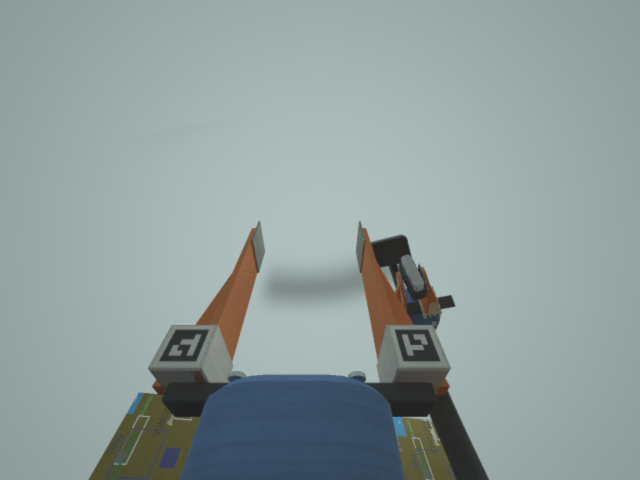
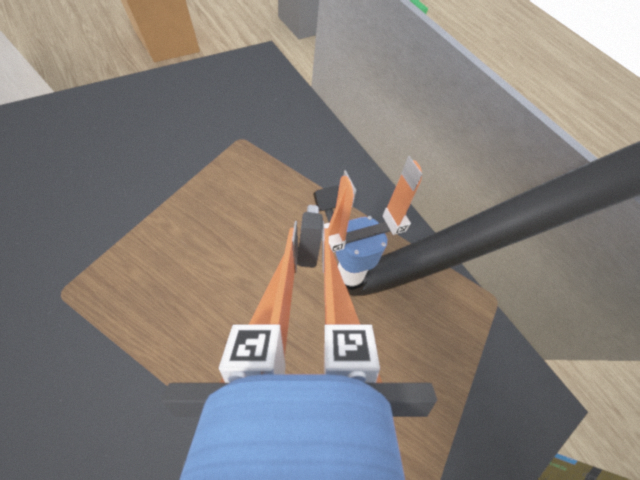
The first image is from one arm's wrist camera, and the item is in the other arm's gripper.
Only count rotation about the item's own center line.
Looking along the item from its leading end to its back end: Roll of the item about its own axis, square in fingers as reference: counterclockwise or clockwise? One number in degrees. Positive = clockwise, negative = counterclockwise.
-8
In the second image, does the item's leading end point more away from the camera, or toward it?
Away
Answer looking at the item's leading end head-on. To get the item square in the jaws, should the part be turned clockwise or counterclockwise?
Clockwise
